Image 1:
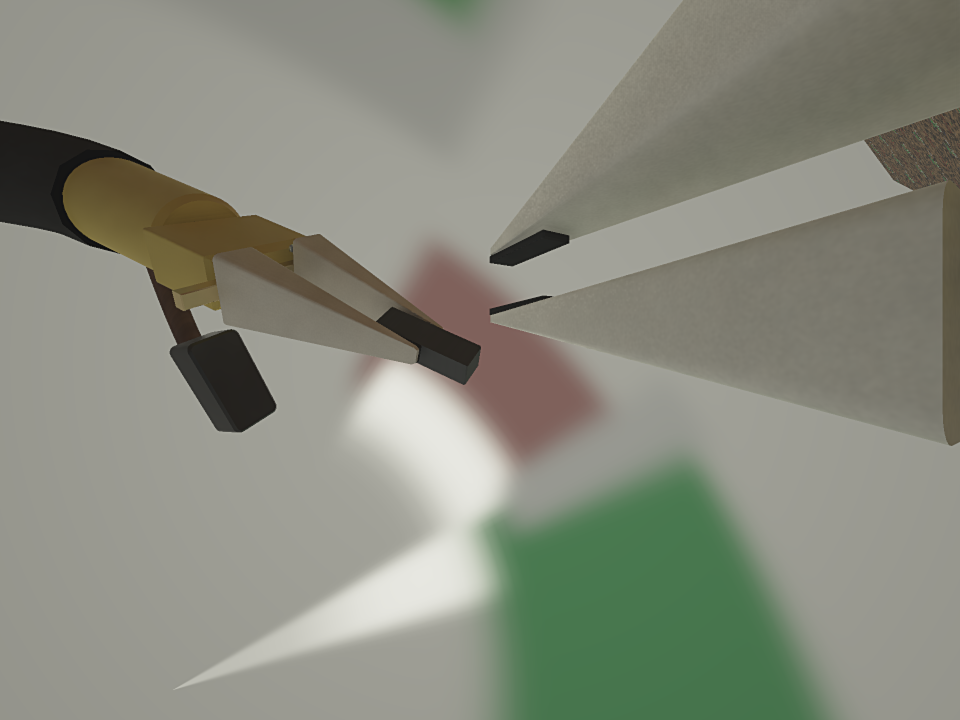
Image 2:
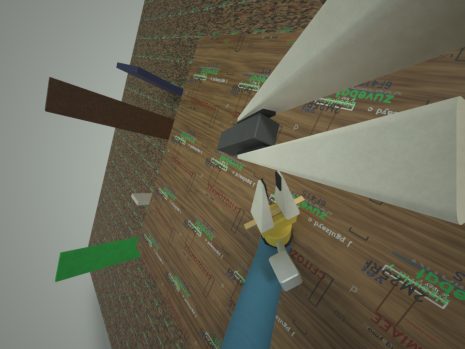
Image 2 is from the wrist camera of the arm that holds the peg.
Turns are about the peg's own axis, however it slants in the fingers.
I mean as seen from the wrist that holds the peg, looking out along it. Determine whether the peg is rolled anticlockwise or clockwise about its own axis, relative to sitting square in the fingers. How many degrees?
17° clockwise
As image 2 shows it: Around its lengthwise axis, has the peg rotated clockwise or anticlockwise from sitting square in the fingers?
Clockwise
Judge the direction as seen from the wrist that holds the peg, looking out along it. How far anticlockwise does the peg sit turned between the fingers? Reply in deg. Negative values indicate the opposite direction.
-17
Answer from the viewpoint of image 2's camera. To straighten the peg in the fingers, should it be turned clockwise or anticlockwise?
Anticlockwise
